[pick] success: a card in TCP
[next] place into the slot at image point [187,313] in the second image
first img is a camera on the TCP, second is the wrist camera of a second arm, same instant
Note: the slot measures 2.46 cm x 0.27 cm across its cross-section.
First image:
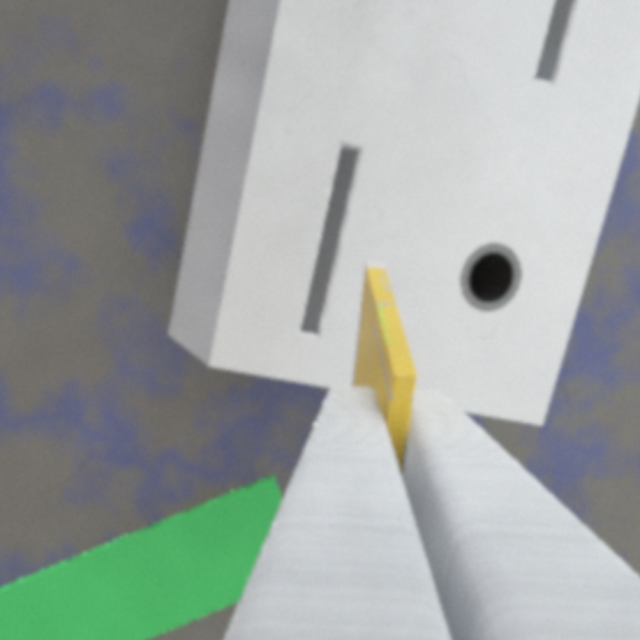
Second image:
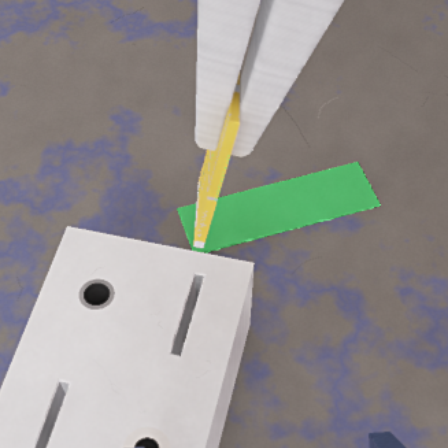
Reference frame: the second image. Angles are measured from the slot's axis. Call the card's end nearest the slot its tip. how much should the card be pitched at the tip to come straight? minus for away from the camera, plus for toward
-12°

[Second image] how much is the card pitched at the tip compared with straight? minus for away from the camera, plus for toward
+12°

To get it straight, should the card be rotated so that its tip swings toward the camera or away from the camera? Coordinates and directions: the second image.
Away from the camera

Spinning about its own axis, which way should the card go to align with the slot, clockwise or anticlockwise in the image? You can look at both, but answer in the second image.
It should go clockwise.

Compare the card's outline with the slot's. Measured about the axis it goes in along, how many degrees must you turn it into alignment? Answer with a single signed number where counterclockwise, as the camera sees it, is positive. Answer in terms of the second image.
-11 degrees

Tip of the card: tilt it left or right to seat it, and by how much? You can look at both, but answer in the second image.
Right by 15°

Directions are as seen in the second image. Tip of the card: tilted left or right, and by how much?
Left by 15°

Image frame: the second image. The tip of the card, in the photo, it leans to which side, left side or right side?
left

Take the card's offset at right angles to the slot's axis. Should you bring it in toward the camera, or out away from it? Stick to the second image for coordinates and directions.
In toward the camera

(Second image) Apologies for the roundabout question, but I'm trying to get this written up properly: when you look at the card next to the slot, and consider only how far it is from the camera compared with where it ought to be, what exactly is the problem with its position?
It's too far from the camera

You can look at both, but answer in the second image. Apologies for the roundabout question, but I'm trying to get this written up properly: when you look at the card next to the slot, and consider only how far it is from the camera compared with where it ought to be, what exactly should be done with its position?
Move it closer to the camera

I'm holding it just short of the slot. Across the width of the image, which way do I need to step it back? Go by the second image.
To the left.

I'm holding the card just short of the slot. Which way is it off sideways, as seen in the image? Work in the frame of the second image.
Right.

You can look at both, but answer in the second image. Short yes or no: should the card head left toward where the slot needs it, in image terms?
Yes
